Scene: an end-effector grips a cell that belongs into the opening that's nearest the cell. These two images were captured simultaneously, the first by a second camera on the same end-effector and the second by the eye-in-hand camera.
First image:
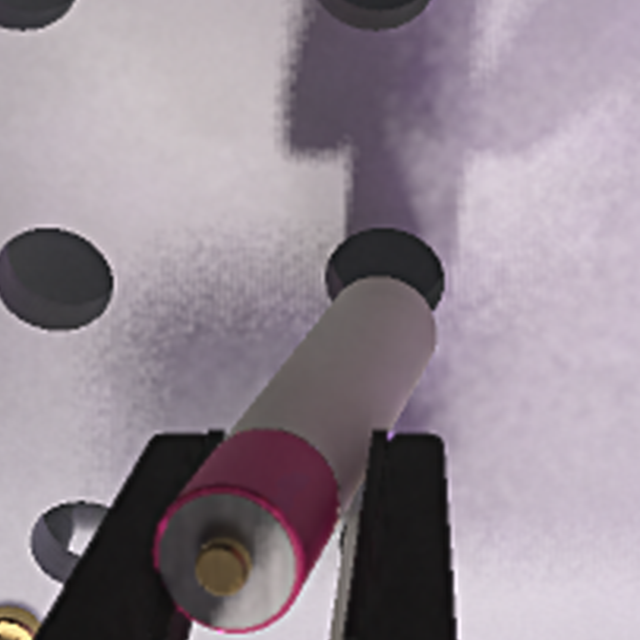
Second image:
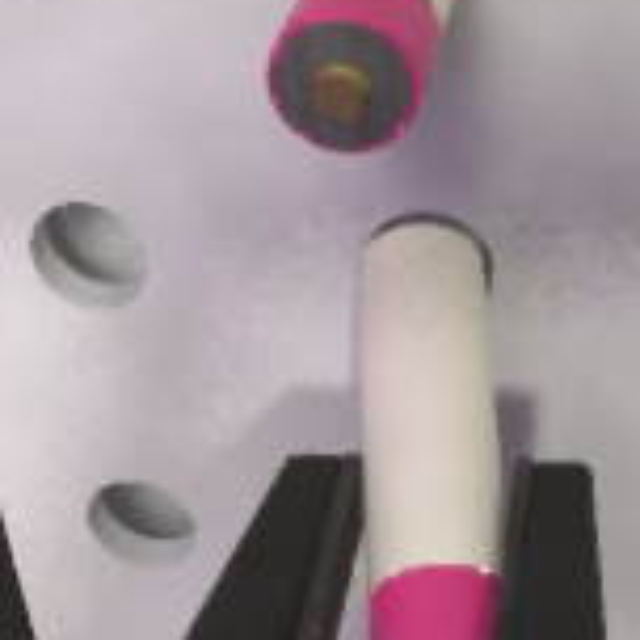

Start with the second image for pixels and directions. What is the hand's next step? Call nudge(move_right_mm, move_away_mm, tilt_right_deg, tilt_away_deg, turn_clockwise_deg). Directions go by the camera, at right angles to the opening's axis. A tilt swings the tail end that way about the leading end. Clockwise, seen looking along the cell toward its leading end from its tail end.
nudge(0.8, 2.6, -12, -12, 0)
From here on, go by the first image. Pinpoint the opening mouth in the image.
(384, 280)
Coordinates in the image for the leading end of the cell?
(382, 330)
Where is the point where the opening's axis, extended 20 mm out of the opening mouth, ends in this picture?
(364, 413)
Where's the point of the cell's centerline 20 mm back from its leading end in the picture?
(324, 416)
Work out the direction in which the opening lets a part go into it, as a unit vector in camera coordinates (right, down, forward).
[0.00, -0.36, 0.93]
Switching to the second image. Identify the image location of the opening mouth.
(429, 267)
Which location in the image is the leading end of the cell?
(420, 265)
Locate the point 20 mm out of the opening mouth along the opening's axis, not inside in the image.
(397, 399)
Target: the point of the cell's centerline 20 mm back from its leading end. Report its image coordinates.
(430, 448)
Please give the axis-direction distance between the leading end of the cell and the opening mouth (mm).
4.1 mm
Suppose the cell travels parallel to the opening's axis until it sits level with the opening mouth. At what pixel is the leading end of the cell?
(426, 240)
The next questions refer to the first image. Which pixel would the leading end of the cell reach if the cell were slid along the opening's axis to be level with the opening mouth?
(386, 304)
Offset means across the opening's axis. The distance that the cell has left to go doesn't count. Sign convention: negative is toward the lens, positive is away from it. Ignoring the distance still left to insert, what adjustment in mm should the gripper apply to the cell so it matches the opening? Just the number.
-2.7
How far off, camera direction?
2.7 mm too far from the camera.
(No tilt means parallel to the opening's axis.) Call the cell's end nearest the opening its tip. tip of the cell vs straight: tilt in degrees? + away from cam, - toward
+13°
